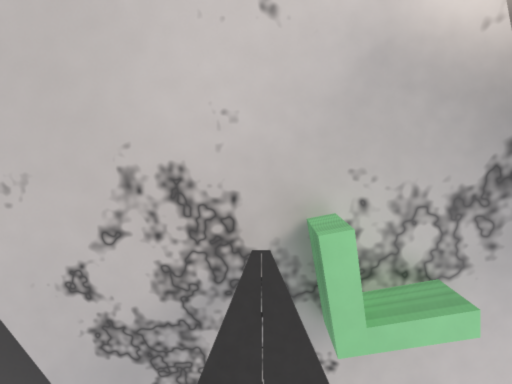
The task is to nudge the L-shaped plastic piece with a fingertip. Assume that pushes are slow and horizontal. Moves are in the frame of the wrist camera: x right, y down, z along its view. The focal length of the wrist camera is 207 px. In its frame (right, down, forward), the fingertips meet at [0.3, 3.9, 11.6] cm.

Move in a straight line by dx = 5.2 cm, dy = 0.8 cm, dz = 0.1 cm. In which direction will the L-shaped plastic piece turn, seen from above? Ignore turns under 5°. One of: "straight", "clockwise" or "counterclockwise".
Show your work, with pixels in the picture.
The push goes from [261, 260] to [354, 274].
In the picture, it goes mostly right.
The center of mass is at [367, 296].
The push's line passes above the center of mass.
Pushing right, above the center of mass, turns it clockwise.
Answer: clockwise

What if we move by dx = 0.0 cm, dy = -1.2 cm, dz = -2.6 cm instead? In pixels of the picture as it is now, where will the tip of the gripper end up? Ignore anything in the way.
[262, 252]

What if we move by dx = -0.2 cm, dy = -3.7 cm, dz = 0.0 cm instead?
[257, 195]
